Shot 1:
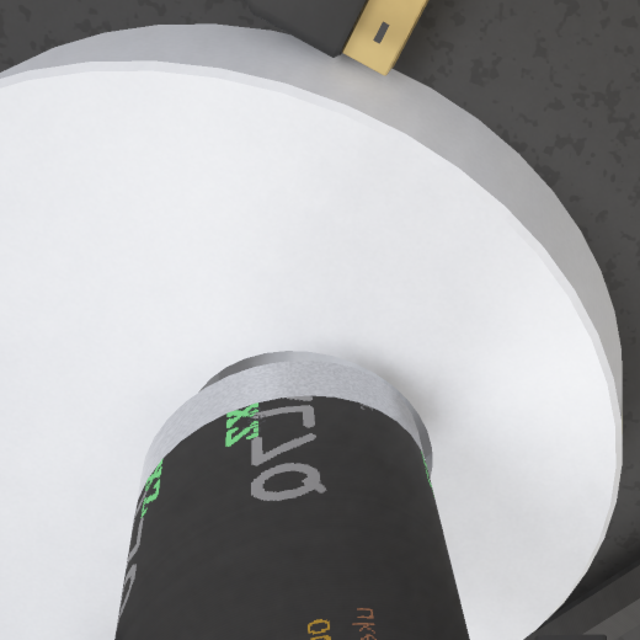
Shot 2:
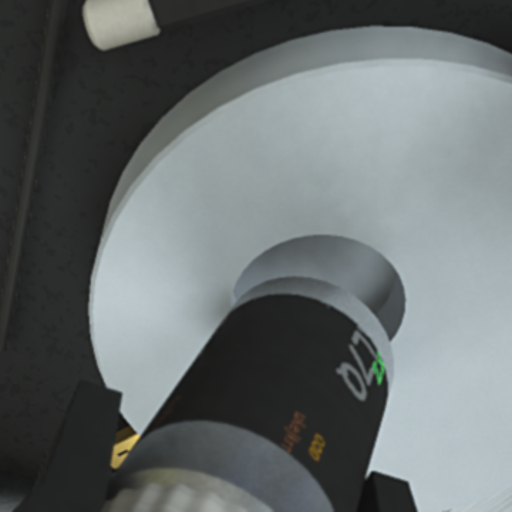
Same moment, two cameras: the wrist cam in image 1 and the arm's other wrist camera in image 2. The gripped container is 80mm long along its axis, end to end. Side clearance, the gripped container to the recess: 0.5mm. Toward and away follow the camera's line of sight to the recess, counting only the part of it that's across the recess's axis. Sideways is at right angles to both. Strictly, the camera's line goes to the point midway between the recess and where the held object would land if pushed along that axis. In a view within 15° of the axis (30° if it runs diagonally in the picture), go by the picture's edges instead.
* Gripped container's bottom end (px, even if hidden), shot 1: (287,461)
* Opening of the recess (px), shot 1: (310,451)
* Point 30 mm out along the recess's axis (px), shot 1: (234,615)
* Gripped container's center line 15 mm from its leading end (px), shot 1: (291,536)
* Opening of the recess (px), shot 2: (317,308)
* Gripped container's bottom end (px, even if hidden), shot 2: (307,352)
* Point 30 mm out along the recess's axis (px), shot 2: (331,405)
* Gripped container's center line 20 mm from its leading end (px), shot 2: (282,404)
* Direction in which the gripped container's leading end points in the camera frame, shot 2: [0.31, -0.32, 0.90]
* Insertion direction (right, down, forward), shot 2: [0.00, -0.48, 0.88]
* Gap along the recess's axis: 8.5 mm
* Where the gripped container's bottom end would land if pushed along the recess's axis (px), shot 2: (304,327)
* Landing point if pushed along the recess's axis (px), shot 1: (306,422)
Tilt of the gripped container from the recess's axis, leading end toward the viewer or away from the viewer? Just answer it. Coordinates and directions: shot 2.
Away
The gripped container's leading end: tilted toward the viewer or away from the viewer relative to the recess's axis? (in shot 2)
Away
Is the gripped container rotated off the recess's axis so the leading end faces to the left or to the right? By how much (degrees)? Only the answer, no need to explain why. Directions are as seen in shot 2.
Right, 17°
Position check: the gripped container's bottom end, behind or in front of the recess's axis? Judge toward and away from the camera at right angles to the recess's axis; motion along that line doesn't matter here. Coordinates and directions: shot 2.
Behind
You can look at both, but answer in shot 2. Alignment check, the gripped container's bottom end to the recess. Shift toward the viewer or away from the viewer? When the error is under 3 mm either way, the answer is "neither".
Toward
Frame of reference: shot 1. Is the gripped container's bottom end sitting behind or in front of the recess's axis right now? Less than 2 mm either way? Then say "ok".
In front
